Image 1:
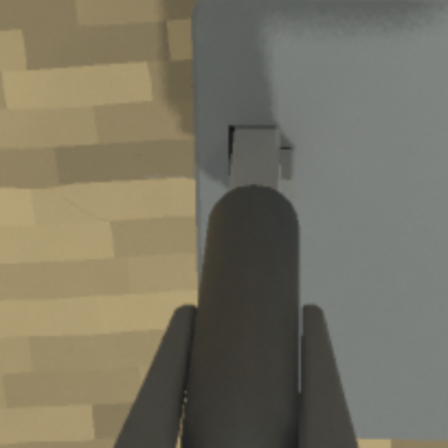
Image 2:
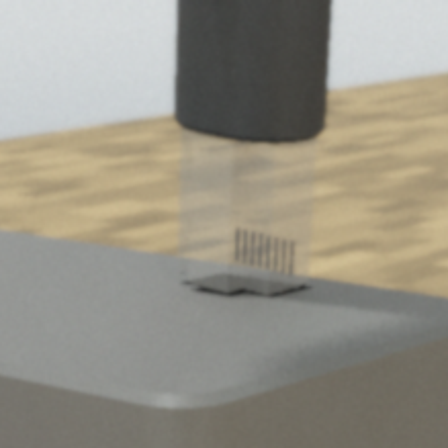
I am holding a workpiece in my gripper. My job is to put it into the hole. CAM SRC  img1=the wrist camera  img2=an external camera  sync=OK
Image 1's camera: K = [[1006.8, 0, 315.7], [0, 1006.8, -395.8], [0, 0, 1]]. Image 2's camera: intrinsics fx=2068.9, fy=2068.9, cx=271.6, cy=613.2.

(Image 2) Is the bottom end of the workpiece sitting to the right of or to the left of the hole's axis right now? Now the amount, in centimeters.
0.04 cm left
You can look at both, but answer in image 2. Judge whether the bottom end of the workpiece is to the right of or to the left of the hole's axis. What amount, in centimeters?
0.04 cm left
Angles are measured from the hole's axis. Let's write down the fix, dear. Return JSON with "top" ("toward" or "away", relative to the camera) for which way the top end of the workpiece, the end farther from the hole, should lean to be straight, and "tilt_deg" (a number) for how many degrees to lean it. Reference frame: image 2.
{"top": "away", "tilt_deg": 5}
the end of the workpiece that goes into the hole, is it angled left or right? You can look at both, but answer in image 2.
left
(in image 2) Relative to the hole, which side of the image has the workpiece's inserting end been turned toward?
Left
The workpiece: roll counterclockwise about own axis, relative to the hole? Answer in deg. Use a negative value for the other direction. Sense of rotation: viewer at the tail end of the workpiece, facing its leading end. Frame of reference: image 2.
0
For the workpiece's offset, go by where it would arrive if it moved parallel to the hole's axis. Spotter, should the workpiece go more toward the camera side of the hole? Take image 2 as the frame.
No
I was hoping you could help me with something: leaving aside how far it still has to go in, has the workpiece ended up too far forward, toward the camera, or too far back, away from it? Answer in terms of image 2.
forward
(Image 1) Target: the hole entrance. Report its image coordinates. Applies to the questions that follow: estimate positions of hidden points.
(252, 162)
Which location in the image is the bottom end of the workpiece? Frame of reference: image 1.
(257, 165)
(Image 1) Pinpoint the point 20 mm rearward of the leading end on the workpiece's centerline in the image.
(251, 266)
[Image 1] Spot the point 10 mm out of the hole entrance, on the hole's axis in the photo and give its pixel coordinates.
(246, 214)
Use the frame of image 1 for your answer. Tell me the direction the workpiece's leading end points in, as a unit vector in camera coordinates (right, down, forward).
[-0.02, -0.08, 1.00]
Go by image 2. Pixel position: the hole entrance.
(246, 284)
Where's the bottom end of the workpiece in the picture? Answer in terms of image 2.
(242, 279)
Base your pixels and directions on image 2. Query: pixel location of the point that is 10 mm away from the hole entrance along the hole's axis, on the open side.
(247, 184)
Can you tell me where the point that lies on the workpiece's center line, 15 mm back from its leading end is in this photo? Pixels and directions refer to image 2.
(249, 128)
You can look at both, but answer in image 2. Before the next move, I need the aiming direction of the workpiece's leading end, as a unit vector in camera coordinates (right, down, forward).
[-0.05, 0.91, 0.42]
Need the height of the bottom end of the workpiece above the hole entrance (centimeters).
0.07
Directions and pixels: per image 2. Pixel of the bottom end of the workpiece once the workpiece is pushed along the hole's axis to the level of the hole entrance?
(242, 286)
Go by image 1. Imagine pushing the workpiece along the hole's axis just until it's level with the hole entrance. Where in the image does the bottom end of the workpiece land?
(258, 161)
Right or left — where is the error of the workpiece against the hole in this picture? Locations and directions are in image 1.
Right
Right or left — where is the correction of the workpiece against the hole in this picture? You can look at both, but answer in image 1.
Left
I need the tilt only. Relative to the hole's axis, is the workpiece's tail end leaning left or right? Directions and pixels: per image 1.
right
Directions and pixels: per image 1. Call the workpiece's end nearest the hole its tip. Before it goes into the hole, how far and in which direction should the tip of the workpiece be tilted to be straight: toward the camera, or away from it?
5° toward the camera
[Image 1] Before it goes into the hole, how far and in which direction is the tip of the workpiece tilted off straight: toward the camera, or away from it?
5° away from the camera
